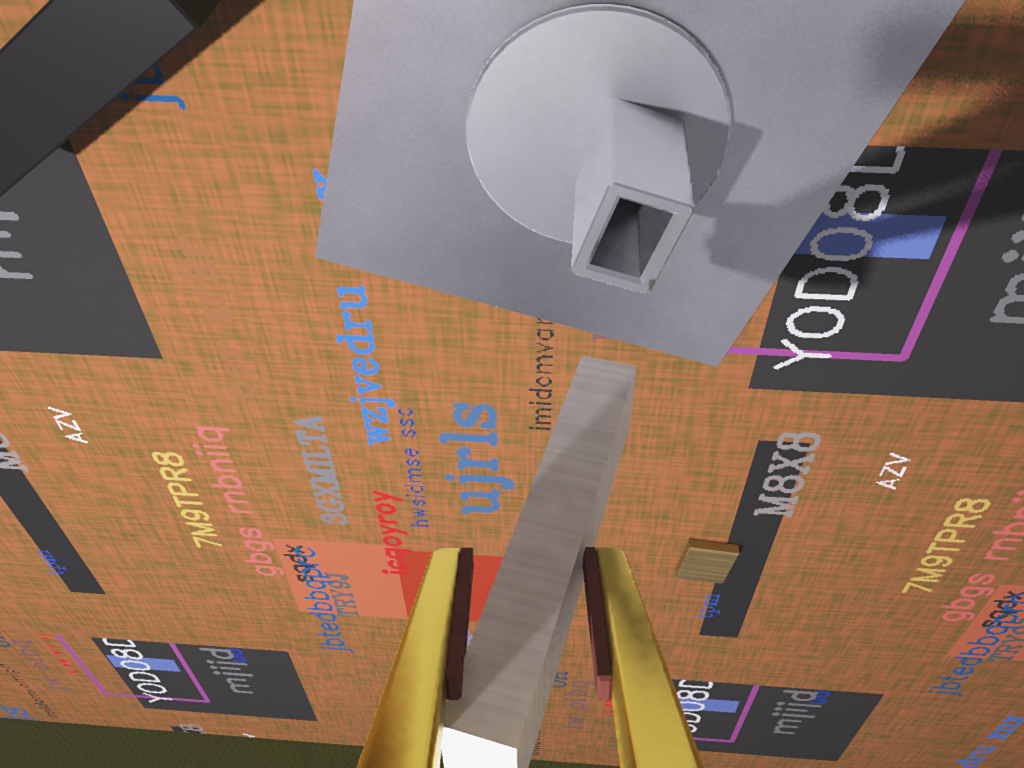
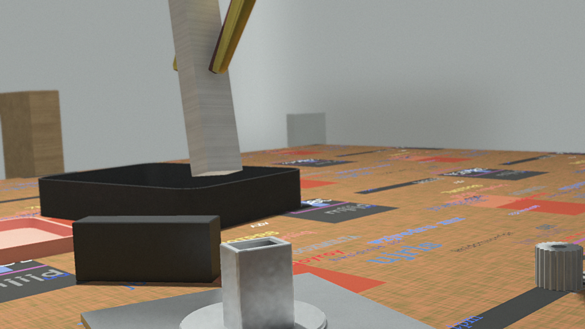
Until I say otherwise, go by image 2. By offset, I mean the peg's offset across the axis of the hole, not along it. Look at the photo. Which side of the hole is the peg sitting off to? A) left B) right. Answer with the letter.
A
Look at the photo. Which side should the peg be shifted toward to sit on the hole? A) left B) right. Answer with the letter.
B
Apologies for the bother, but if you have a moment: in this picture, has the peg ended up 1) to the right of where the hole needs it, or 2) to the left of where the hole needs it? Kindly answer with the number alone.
2
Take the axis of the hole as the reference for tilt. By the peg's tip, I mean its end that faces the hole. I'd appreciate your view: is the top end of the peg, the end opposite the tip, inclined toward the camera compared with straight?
No
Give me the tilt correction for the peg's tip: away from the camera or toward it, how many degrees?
Away from the camera, 12°
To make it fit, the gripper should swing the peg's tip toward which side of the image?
Left
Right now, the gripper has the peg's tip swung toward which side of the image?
Right
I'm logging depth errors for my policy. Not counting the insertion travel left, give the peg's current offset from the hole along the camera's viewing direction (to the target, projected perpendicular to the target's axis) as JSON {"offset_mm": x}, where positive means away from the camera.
{"offset_mm": -6.0}
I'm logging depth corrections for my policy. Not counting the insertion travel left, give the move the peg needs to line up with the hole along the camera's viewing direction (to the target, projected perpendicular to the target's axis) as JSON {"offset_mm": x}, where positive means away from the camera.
{"offset_mm": 6.0}
